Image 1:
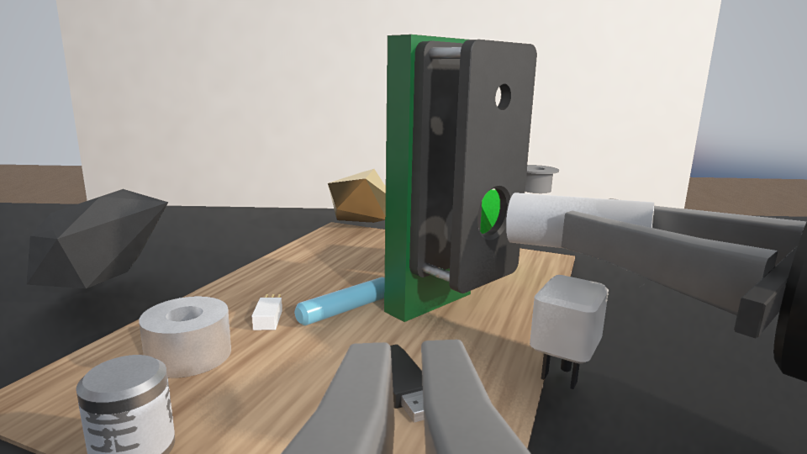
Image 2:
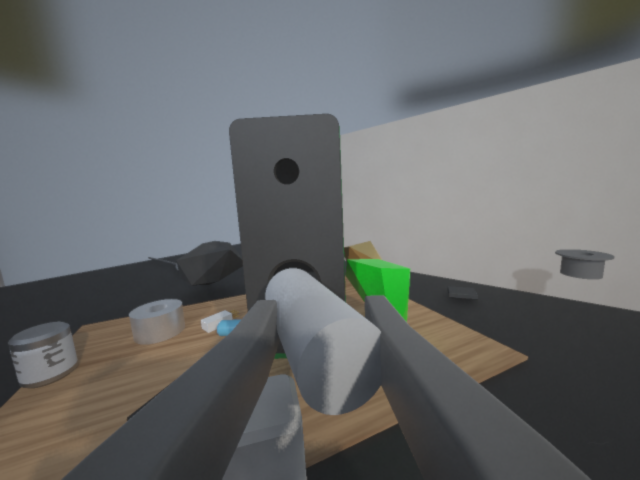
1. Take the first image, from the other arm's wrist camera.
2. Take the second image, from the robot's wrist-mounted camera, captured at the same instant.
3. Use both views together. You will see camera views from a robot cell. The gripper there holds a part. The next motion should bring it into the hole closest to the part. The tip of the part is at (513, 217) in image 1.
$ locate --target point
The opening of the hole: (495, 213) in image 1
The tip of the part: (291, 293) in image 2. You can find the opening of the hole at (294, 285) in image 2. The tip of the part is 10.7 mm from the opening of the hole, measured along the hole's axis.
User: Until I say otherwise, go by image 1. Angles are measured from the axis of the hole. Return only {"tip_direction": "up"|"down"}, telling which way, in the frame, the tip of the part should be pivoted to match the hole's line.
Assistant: {"tip_direction": "up"}
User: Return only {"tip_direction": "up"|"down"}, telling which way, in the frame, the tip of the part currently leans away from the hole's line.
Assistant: {"tip_direction": "down"}
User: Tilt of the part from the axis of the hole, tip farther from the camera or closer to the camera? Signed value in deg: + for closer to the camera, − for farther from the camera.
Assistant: +18
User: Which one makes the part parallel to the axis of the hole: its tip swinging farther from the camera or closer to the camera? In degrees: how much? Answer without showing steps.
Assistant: Farther, 18°
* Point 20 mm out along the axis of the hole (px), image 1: (529, 221)
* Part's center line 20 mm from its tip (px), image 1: (556, 221)
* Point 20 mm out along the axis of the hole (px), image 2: (289, 302)
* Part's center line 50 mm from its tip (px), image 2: (331, 346)
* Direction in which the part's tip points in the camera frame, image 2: [-0.32, -0.09, 0.94]
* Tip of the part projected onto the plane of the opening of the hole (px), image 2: (294, 285)
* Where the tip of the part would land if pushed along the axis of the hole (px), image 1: (495, 213)
